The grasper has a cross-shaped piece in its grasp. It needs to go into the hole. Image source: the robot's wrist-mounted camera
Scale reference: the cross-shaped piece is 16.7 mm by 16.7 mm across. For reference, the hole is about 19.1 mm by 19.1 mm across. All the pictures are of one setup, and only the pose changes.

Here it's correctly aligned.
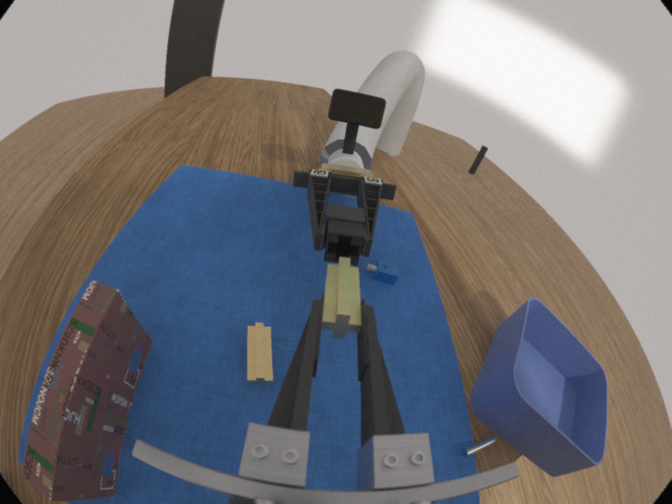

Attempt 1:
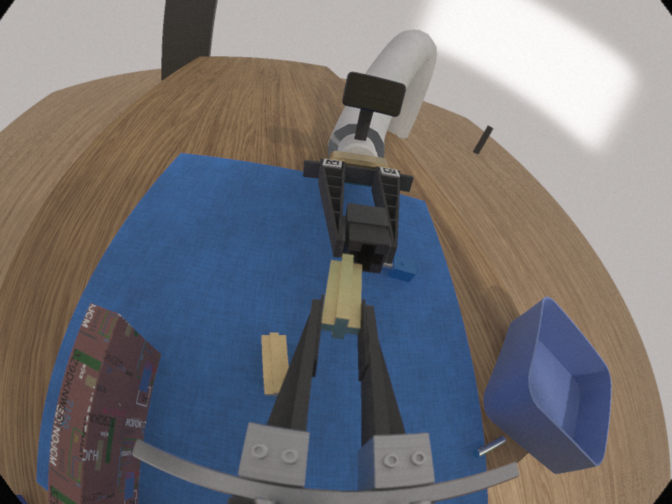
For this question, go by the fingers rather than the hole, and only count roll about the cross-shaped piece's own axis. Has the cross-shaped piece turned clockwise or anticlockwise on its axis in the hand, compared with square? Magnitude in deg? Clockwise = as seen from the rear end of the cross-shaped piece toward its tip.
0 degrees
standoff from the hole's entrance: 7.0 mm

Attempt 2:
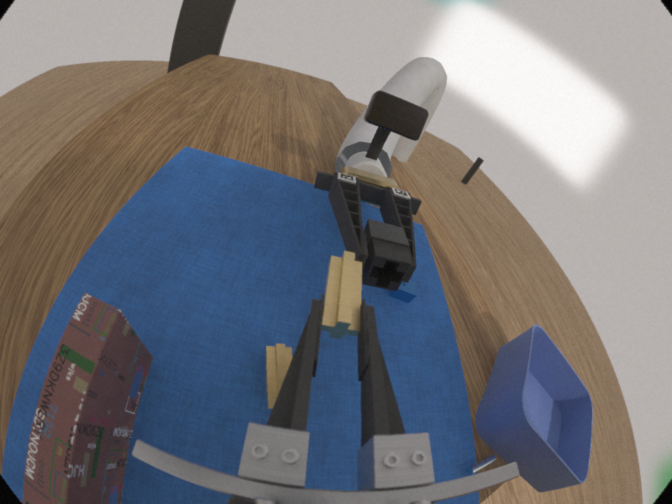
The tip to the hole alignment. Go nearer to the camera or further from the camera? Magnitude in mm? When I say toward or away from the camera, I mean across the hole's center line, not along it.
further, 13.2 mm
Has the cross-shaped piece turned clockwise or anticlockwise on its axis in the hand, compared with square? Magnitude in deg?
clockwise, 6 degrees
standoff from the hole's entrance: 1.8 mm

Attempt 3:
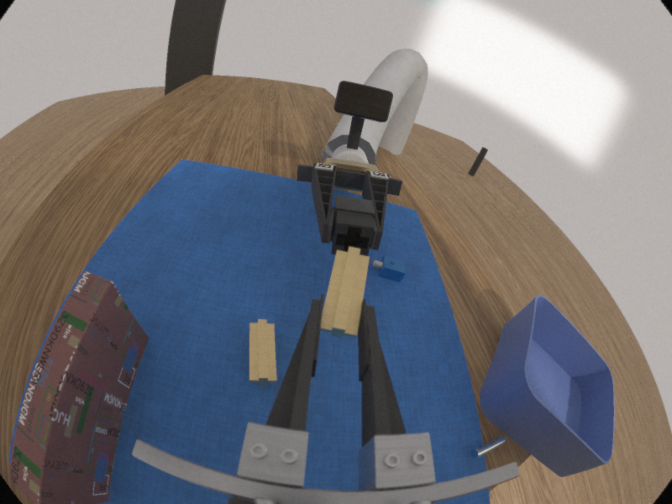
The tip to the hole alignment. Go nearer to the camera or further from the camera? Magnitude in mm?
further, 3.1 mm
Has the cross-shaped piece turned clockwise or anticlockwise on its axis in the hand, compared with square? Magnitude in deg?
anticlockwise, 1 degree
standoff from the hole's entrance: 19.8 mm

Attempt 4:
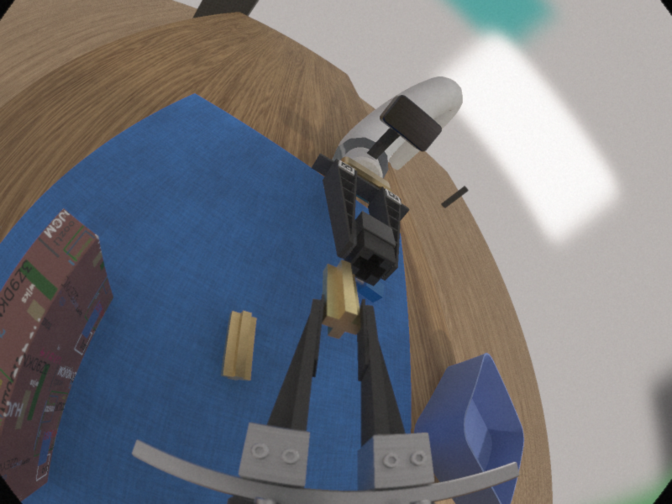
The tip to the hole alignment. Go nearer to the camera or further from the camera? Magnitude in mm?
further, 2.0 mm
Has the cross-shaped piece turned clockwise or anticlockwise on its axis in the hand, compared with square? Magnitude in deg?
clockwise, 19 degrees
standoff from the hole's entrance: 7.2 mm

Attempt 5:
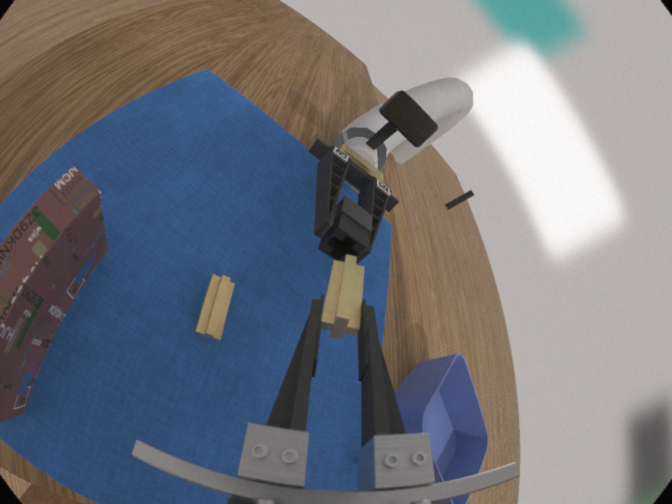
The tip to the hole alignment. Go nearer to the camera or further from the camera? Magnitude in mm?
further, 3.7 mm
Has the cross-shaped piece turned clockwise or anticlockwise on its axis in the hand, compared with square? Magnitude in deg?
clockwise, 3 degrees
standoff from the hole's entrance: 20.4 mm

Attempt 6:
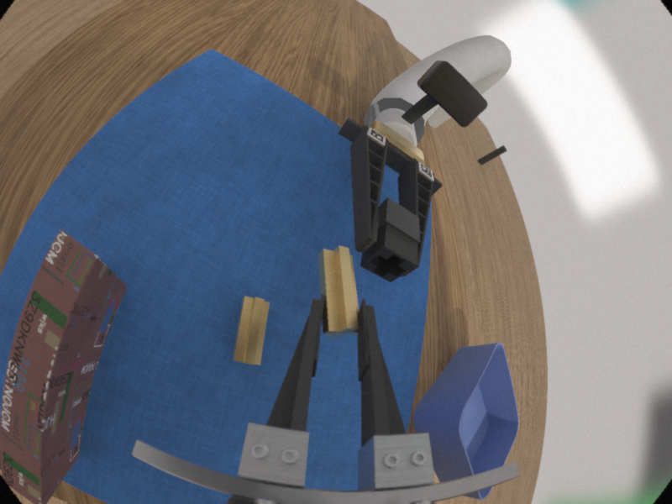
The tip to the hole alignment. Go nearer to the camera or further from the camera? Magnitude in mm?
further, 6.9 mm
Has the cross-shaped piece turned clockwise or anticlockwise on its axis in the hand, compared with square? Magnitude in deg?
clockwise, 24 degrees
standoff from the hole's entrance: 3.8 mm

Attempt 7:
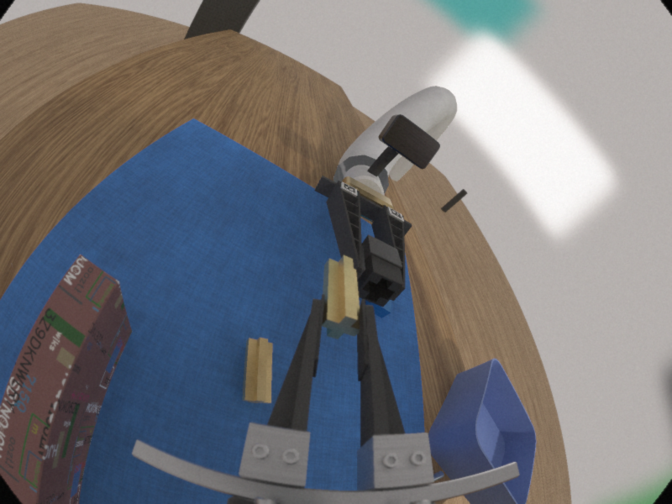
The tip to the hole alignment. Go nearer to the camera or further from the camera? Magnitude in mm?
further, 22.4 mm
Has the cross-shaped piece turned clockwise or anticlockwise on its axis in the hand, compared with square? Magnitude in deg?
clockwise, 22 degrees
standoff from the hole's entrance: 3.8 mm
